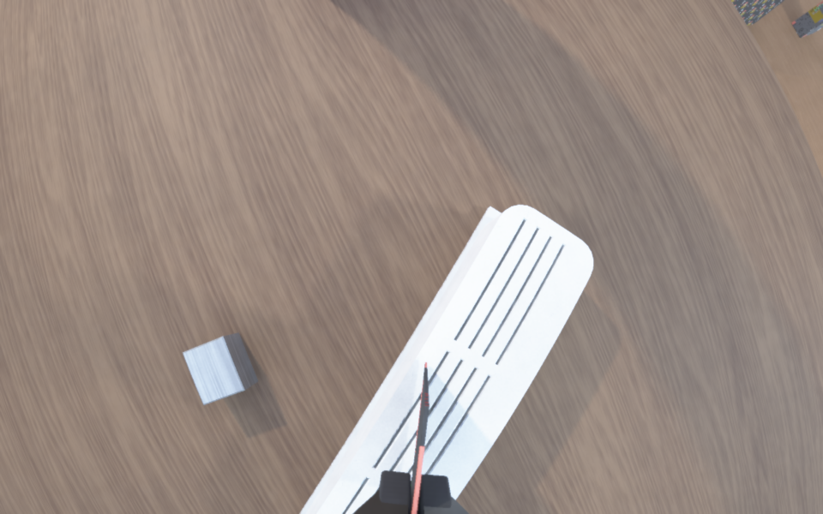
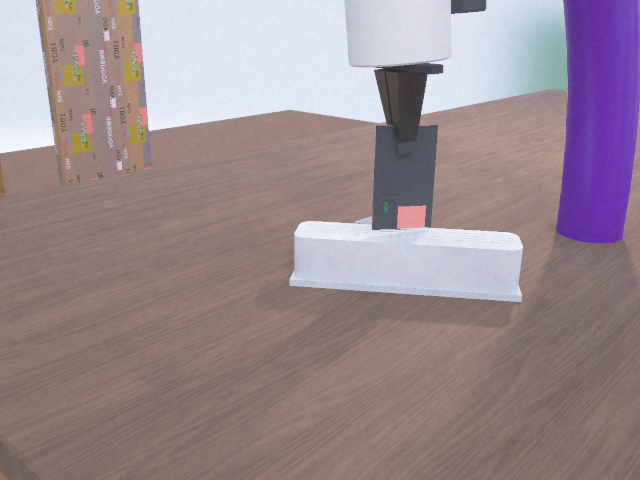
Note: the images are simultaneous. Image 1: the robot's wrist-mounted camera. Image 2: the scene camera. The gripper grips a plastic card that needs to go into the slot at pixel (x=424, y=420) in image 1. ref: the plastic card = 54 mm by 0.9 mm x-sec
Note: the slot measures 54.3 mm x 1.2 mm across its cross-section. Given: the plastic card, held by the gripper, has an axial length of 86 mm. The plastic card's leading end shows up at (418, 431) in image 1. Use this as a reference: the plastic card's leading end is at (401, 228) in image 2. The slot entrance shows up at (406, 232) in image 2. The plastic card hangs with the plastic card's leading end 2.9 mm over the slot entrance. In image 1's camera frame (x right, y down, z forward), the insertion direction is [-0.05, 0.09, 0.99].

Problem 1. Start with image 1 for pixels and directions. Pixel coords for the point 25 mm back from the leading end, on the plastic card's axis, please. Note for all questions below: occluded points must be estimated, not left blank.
(417, 450)
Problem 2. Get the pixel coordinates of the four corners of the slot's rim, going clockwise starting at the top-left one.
(459, 361), (462, 363), (391, 474), (388, 473)
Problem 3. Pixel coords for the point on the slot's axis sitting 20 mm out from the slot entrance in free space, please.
(429, 435)
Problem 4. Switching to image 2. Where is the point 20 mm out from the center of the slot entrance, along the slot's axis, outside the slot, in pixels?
(408, 209)
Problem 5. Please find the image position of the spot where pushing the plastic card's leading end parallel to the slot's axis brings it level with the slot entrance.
(401, 231)
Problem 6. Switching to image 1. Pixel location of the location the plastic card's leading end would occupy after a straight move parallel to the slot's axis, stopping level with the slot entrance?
(417, 429)
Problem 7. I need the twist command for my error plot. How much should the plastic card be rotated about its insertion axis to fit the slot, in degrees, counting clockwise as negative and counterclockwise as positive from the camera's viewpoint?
-25°
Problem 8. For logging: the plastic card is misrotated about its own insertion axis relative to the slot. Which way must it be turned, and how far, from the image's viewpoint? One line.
clockwise 25 degrees
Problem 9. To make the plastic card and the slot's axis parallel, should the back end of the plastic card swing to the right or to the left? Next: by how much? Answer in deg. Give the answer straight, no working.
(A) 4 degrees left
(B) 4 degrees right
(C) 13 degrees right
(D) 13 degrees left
B
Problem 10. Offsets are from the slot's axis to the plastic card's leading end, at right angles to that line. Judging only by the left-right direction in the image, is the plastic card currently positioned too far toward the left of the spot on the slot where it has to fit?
Yes
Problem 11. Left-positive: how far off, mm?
3.6 mm
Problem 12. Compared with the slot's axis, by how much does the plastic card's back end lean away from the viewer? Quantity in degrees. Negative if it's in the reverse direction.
-4
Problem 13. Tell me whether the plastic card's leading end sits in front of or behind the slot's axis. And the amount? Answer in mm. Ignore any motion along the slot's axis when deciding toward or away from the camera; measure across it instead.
2.9 mm behind
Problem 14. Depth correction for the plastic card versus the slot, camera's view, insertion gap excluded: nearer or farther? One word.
nearer
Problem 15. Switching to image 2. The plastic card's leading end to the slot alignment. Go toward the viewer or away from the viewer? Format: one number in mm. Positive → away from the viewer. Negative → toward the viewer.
-0.5
